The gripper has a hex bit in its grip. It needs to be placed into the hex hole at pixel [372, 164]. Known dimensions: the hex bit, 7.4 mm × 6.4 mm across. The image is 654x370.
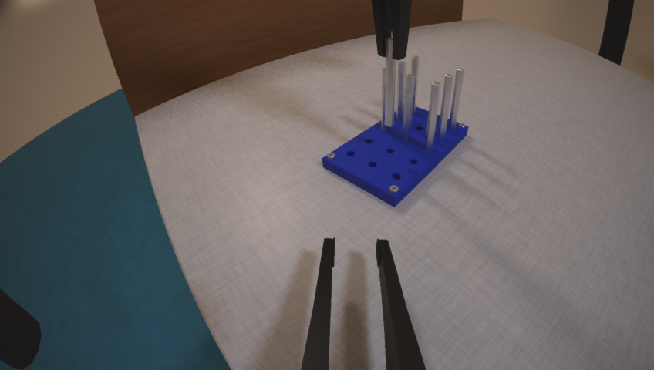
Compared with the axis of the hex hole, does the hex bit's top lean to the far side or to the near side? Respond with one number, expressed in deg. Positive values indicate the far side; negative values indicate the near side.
0
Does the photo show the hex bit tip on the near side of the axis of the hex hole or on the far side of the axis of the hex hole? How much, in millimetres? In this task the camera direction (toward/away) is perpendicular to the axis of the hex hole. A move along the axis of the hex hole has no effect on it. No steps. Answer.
far side, 16.4 mm
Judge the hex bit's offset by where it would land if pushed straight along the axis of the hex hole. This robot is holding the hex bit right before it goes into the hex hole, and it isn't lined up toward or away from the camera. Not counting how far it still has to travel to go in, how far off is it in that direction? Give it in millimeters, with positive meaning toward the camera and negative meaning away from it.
-16.4 mm
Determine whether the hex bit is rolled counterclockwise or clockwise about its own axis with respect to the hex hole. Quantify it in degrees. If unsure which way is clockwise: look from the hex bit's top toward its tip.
Can't tell exactly from this view: somewhere between 29 deg clockwise and 13 deg counterclockwise. A closer look or another angle would help.
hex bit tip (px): (389, 125)
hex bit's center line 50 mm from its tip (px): (390, 66)
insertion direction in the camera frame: [0.08, 0.74, 0.67]
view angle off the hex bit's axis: 60 deg
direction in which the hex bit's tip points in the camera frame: [0.08, 0.74, 0.67]
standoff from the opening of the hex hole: 27.7 mm
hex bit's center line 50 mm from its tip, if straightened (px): (390, 66)
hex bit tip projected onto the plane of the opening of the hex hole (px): (387, 153)
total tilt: 0 deg
